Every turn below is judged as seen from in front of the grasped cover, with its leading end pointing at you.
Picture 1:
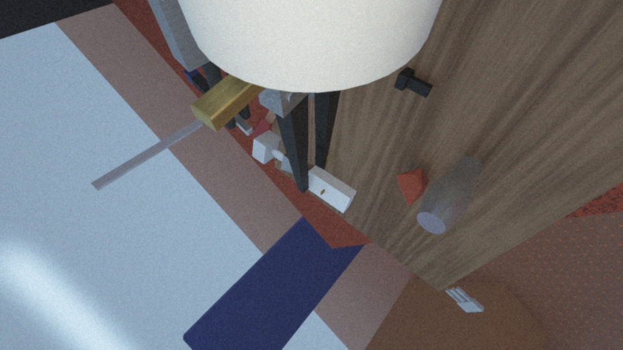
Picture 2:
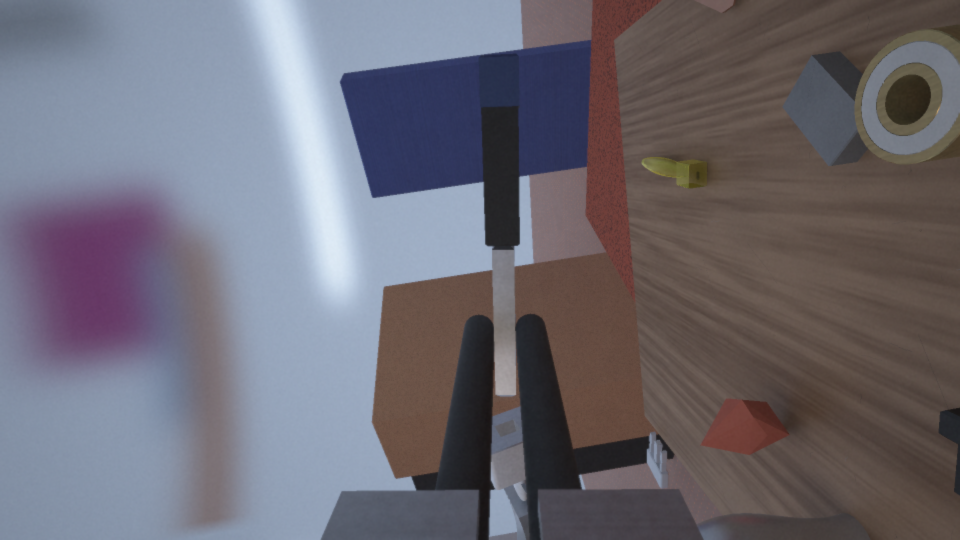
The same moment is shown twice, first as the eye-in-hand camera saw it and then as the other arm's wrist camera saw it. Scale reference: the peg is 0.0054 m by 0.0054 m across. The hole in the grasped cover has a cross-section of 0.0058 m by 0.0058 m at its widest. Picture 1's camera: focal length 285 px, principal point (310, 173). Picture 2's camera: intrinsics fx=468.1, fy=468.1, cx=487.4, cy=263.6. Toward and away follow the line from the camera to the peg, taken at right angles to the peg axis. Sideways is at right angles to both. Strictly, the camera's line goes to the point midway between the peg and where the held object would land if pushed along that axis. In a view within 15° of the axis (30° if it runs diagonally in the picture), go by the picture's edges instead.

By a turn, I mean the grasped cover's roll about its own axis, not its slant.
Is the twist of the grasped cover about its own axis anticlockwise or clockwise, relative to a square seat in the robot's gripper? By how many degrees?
Anticlockwise, 21°
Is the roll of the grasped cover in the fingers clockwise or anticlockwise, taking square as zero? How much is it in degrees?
Anticlockwise, 21°
